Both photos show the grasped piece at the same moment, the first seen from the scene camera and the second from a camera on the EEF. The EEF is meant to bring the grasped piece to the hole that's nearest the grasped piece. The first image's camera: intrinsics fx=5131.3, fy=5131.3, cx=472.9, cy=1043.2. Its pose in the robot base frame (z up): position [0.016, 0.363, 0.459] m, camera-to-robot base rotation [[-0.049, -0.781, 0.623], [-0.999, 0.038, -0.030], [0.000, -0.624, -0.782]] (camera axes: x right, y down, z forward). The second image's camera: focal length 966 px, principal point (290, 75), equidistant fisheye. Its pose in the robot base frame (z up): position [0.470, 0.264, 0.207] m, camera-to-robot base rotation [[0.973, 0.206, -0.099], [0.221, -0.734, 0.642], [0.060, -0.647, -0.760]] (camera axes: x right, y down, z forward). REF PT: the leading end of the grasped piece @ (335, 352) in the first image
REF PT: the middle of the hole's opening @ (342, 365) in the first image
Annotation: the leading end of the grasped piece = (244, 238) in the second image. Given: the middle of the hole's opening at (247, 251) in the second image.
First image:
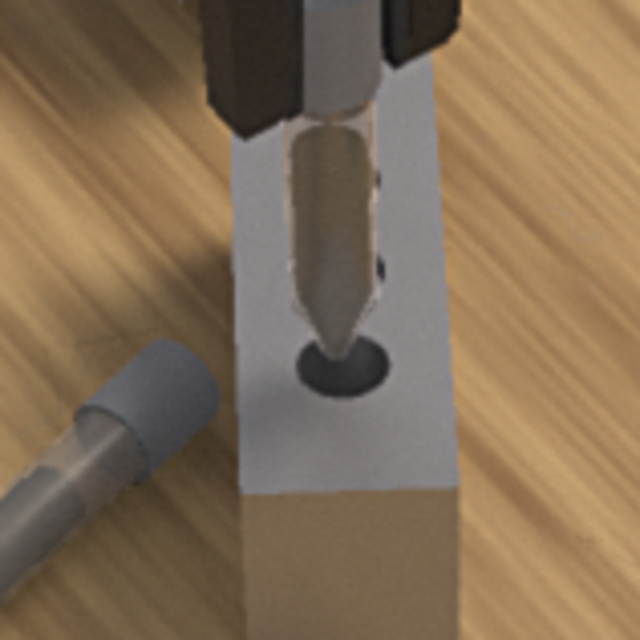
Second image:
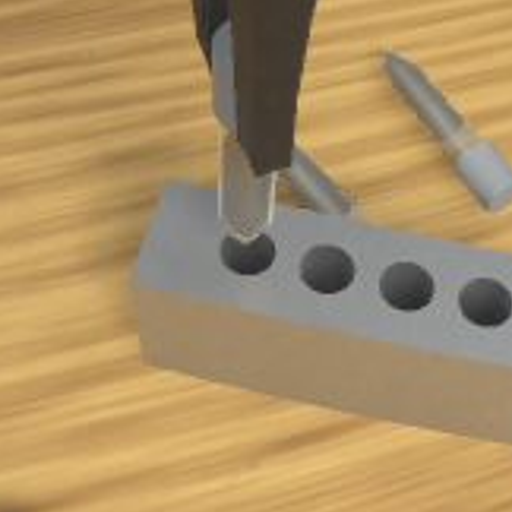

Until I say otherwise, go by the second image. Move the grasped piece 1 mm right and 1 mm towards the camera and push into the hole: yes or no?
Yes. It's already straight, so go ahead.
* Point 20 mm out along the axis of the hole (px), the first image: (339, 237)
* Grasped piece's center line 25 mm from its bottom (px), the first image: (330, 189)
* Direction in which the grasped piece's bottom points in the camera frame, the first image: [0.00, 0.62, 0.78]
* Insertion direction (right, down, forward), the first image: [0.00, 0.62, 0.78]
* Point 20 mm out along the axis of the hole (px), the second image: (250, 195)
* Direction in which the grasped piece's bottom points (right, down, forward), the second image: [-0.06, 0.65, 0.76]
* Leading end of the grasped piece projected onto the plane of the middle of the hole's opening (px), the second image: (244, 246)
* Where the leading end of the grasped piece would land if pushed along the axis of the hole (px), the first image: (336, 371)
